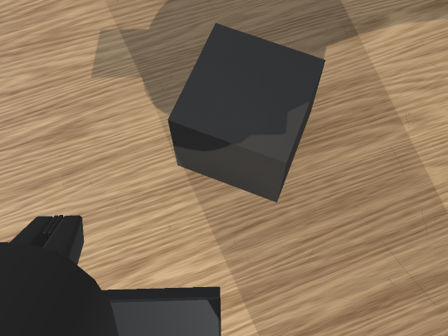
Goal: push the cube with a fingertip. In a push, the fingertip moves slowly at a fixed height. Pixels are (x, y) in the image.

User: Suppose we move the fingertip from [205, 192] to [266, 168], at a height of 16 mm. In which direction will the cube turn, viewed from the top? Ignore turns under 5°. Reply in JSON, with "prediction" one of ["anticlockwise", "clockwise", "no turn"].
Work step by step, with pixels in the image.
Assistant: In the image, it goes mostly right.
The center of mass is at [247, 115]. Projected to the push's height, it's at [246, 127].
The push's line passes below the center of mass.
Pushing right, below the center of mass, turns it counterclockwise.
Answer: {"prediction": "anticlockwise"}
